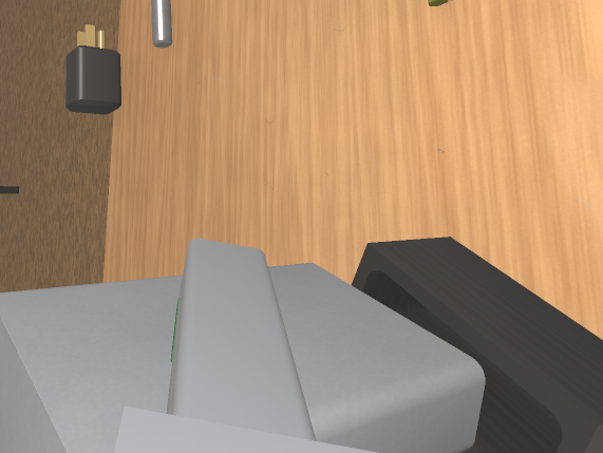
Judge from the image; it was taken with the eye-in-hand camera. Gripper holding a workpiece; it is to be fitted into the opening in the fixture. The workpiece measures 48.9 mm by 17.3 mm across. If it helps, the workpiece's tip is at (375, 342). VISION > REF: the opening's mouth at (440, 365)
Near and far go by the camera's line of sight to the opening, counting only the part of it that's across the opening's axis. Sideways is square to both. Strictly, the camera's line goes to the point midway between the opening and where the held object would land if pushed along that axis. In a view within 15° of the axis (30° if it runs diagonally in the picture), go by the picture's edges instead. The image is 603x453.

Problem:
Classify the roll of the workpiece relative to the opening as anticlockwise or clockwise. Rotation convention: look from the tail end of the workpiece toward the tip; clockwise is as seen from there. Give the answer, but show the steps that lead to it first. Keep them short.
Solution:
Across its tip, its midline runs from (368, 380) to (382, 303)
Matched to the opening, that would run from (362, 374) to (388, 308)
So it's rolled about 12° anticlockwise
So: anticlockwise

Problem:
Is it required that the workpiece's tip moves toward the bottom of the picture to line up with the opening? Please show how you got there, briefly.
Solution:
Tip at (375, 342), opening at (440, 365)
Gap along the axis ≈ 14.5 mm
Pushed straight in, it lands at (414, 332)
Its miss has a component of 38.5 px toward the top of the picture
Scale that way ≈ 5.11 px/mm
Offset = 38.5 / 5.11 = 7.5 mm
So: yes

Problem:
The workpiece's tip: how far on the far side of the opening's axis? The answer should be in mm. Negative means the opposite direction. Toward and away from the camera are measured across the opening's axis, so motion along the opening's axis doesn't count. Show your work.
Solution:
Tip at (375, 342), opening at (440, 365)
Gap along the axis ≈ 14.5 mm
Pushed straight in, it lands at (414, 332)
Its miss has a component of 12.6 px further from the camera
Scale that way ≈ 3.52 px/mm
Offset = 12.6 / 3.52 = 3.6 mm
So: 3.6

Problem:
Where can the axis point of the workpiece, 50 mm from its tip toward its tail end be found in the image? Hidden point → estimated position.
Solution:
(189, 384)
